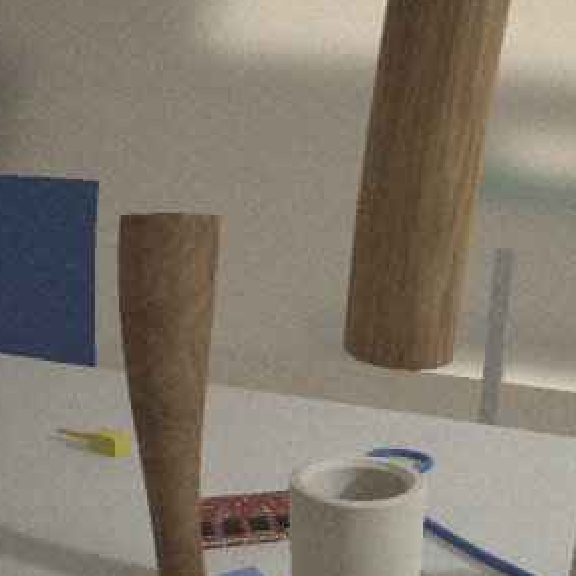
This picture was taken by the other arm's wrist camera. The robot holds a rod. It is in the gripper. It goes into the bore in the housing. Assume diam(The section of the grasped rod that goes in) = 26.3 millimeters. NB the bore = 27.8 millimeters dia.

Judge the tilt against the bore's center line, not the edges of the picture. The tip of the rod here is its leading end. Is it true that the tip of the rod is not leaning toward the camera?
Yes
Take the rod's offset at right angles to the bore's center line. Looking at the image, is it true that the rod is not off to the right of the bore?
No
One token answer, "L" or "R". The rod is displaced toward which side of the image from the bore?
R
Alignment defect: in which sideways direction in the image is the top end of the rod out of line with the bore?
Right
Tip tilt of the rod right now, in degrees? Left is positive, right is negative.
+2.0°
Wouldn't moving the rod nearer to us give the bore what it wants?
No
